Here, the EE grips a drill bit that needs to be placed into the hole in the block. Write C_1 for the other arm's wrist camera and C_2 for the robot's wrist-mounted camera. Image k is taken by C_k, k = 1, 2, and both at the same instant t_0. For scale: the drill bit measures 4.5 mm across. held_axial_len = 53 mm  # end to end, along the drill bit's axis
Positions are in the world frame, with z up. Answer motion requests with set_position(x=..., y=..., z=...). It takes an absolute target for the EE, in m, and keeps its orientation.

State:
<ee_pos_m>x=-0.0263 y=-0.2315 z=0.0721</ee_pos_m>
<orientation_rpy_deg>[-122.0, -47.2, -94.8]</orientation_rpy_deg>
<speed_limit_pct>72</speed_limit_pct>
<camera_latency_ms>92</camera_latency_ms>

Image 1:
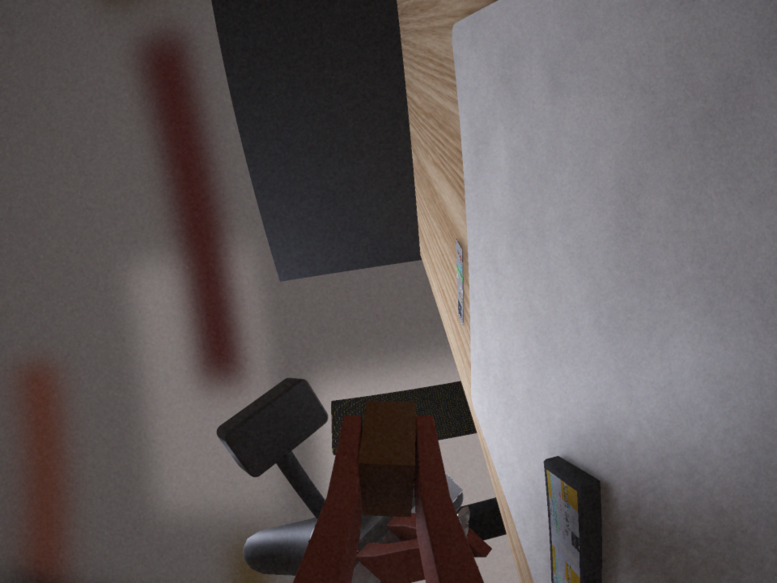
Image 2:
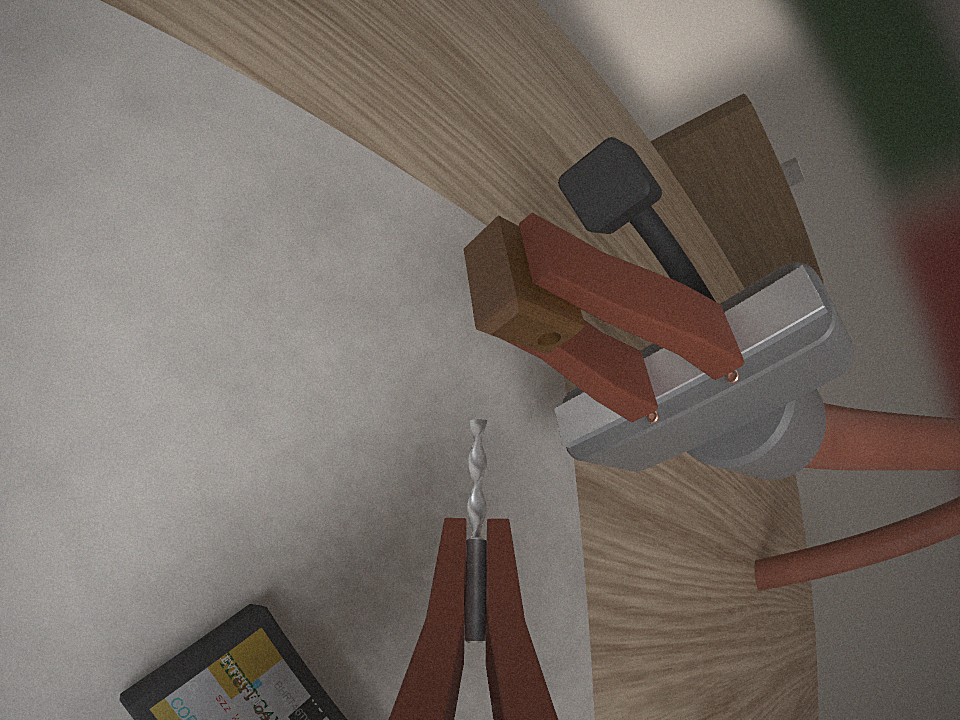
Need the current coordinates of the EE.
x=-0.0263 y=-0.2315 z=0.0721
